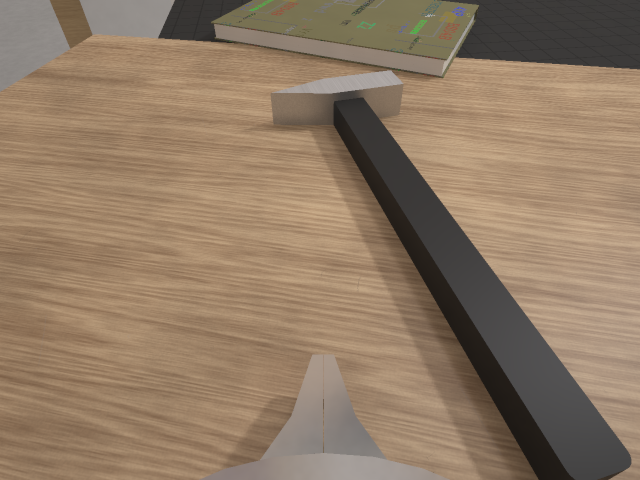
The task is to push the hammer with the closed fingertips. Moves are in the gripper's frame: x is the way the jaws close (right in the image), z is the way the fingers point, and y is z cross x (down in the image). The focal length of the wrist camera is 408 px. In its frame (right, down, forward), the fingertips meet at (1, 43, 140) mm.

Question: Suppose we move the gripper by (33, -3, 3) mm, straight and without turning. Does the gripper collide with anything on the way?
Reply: No.

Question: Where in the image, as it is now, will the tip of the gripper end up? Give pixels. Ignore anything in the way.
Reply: (416, 352)

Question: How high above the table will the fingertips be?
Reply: 12 mm
